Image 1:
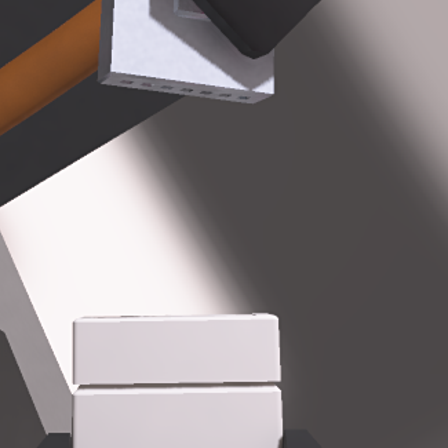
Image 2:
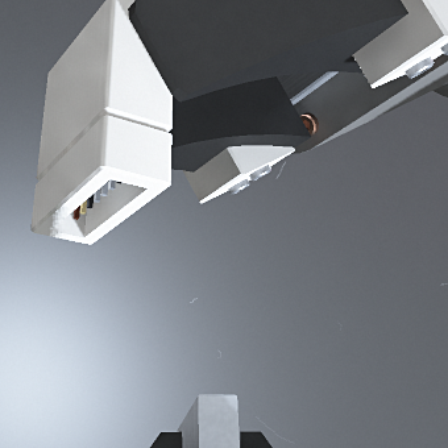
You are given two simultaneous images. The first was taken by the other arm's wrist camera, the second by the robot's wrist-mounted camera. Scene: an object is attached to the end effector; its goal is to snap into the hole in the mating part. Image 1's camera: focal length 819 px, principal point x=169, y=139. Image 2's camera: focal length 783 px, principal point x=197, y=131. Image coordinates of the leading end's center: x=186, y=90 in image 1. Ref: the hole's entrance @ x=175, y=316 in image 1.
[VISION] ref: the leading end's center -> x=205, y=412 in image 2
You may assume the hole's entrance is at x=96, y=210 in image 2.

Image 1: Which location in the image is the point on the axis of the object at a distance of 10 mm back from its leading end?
x=189, y=9
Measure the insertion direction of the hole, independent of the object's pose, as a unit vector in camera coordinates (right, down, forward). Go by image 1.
[0.02, 0.98, -0.18]
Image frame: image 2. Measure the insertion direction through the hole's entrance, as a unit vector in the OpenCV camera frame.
[0.00, -0.87, 0.49]
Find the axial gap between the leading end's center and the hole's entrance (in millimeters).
26.5 mm
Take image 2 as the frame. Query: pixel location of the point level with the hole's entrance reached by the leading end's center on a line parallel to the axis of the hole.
x=204, y=230
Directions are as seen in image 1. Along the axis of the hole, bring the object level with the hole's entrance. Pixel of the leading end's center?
x=191, y=320
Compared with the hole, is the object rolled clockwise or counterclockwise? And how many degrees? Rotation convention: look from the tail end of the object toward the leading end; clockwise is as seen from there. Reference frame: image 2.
Counterclockwise, 23°
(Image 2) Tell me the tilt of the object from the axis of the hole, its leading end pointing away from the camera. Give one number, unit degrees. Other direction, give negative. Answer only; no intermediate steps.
+3
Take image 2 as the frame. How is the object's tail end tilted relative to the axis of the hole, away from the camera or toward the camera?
Toward
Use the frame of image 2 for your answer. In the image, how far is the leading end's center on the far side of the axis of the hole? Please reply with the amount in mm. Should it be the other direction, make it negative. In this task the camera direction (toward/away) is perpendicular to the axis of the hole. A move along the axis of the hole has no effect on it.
+6.4
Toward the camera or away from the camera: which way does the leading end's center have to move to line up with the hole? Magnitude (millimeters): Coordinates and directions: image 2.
Toward, 6.4 mm
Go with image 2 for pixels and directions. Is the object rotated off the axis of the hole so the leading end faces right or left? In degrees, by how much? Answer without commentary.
Left, 1°
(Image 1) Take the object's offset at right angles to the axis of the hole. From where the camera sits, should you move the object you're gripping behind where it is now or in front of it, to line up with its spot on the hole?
Behind
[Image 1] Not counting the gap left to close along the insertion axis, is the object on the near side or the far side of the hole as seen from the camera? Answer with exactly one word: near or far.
near
